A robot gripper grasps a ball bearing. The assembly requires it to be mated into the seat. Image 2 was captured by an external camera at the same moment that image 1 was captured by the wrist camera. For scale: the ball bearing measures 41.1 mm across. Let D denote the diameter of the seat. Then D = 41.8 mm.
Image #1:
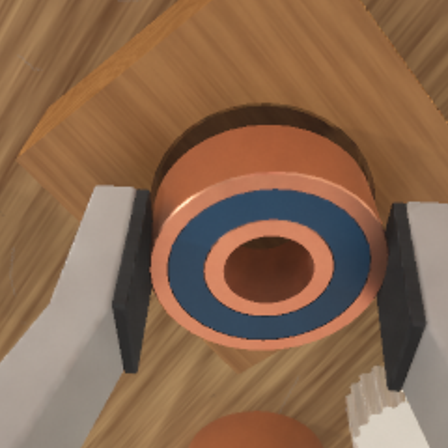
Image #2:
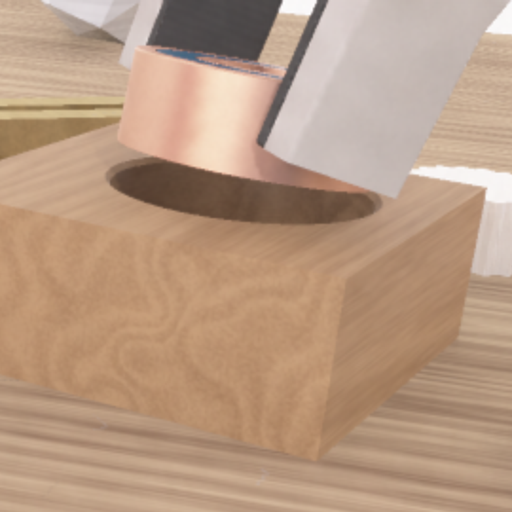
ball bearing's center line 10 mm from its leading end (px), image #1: (266, 253)
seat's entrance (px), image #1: (262, 207)
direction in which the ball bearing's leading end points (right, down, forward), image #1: [-0.02, -0.57, 0.82]

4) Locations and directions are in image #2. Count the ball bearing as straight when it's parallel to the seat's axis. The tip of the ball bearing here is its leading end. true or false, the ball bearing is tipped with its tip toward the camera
true

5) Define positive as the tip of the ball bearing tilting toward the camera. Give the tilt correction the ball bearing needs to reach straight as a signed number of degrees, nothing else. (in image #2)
-6
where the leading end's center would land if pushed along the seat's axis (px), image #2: (242, 187)

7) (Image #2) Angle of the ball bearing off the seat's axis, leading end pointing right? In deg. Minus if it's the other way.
-5

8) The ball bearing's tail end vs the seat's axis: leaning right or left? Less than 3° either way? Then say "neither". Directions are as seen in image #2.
right
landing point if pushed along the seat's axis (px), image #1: (261, 207)
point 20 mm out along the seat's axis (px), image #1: (265, 268)
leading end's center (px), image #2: (245, 162)
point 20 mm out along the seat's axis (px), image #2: (259, 59)
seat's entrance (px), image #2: (242, 187)
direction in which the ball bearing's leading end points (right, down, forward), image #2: [-0.17, 0.94, 0.31]
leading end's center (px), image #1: (262, 218)
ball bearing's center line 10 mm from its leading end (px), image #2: (259, 98)
